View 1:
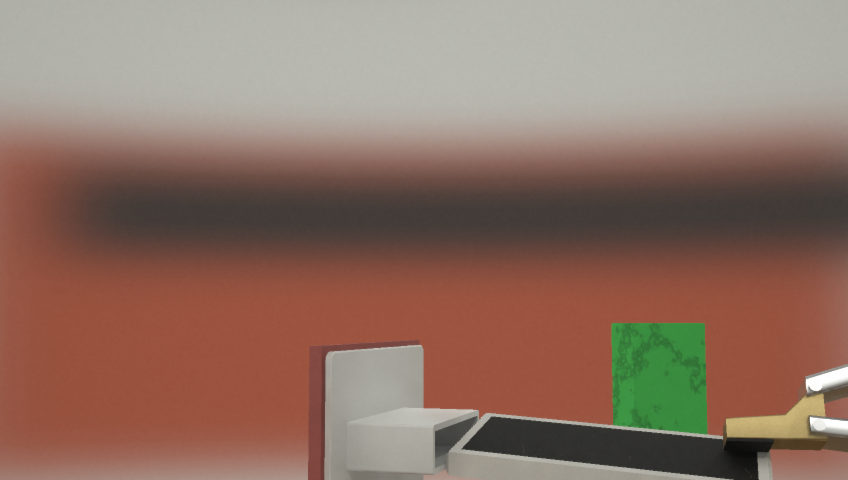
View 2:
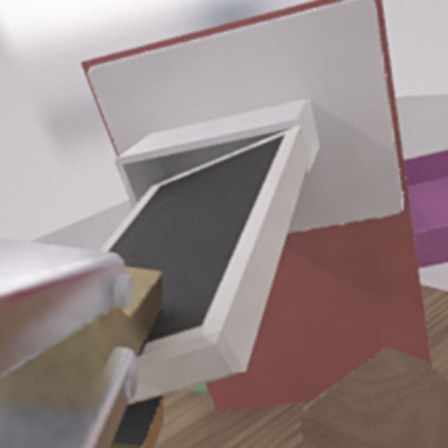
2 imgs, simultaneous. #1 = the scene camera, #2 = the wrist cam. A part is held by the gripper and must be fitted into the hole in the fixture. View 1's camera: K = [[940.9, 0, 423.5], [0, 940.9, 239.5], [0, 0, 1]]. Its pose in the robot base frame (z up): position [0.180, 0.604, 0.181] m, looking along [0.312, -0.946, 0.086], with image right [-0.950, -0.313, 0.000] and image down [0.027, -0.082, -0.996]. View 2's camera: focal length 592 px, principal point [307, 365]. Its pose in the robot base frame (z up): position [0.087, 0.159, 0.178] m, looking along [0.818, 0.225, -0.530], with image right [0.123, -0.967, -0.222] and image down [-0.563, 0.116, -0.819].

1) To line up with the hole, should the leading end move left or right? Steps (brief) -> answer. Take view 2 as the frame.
Leading end at [229, 168], hole at [210, 167]
Gap along the axis ≈ 1.1 mm
Pushed straight in, it lands at [230, 167]
Its miss has a component of 20.6 px right
Scale that way ≈ 2.84 px/mm
Offset = 20.6 / 2.84 = 7.3 mm
Final answer: Left
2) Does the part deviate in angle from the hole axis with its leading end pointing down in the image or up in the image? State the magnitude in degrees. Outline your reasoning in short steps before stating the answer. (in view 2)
Leading end at [229, 168]
50 mm back along its center line: [192, 232]
If it were straight, that would be at [188, 221]
The difference has a component of 10.9 px down in the image
At about 3.5 px/mm, that's 10.9 / 3.5 = 3.1 mm
Its rear end leans asin(3.1 / 50) = 4° that way, so its leading end points up in the image
Final answer: Up, 4°
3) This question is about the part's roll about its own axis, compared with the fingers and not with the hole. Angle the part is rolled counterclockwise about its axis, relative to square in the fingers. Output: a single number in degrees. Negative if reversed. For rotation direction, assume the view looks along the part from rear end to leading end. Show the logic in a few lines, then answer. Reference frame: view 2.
Across its leading end, its midline runs from [225, 159] to [234, 176]
Square in the fingers, that would run from [230, 159] to [229, 177]
So it's rolled about 30° counterclockwise
Final answer: +30
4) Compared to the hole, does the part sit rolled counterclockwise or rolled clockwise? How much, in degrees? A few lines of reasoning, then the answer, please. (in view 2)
Across its leading end, its midline runs from [225, 159] to [234, 176]
Matched to the hole, that would run from [227, 159] to [232, 177]
So it's rolled about 10° counterclockwise
Final answer: Counterclockwise, 10°
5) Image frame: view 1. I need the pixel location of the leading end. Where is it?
[465, 441]
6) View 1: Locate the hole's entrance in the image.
[458, 439]
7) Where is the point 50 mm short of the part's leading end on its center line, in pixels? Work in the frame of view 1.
[586, 454]
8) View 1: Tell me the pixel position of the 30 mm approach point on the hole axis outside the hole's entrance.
[530, 442]
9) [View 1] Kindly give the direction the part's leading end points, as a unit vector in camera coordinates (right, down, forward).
[-0.95, -0.04, 0.31]
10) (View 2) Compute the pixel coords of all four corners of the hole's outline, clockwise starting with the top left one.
[122, 164], [291, 128], [301, 169], [136, 202]
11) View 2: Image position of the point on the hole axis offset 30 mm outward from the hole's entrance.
[184, 195]
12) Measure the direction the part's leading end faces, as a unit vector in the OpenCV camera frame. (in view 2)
[0.10, -0.61, 0.78]
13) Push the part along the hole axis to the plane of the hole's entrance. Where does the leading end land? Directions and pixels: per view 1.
[462, 441]
